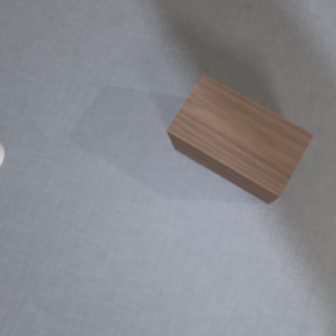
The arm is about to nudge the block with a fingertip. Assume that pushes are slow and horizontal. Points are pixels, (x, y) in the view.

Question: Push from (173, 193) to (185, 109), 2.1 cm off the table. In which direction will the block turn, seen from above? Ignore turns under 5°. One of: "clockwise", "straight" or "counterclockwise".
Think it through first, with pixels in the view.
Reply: In the view, it goes mostly up.
The center of mass is at (237, 142).
The push's line passes left of the center of mass.
Pushing up, left of the center of mass, turns it clockwise.
Answer: clockwise
